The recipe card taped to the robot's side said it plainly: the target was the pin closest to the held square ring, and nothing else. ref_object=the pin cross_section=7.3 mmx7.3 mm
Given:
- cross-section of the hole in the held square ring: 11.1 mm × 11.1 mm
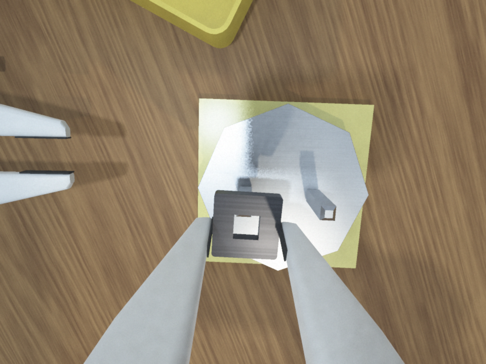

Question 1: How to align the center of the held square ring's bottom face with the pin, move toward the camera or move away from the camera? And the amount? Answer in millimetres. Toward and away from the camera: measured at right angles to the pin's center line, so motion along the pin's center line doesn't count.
toward, 2.8 mm

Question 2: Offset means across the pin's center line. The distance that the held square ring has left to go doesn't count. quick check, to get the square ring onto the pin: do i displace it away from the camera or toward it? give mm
toward the camera, 2.8 mm

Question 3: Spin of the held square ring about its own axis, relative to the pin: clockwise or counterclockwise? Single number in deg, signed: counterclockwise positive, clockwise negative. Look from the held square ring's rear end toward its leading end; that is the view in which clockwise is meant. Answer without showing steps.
-2

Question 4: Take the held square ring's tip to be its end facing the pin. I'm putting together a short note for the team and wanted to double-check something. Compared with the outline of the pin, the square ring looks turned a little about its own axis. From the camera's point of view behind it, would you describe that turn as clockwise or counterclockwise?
Clockwise

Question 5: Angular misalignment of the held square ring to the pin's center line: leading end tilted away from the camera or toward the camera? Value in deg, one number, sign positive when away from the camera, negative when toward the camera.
-4

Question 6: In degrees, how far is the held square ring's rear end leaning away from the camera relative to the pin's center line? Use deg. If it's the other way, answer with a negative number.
4
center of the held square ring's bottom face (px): (246, 222)
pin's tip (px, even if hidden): (243, 210)
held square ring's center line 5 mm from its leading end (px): (246, 226)
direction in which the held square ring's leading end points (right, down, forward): [-0.02, -0.25, 0.97]
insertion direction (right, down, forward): [0.02, -0.19, 0.98]
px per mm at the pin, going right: 2.1
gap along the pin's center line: 9.5 mm
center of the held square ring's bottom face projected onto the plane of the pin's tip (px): (246, 216)
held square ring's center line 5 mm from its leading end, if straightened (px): (246, 226)
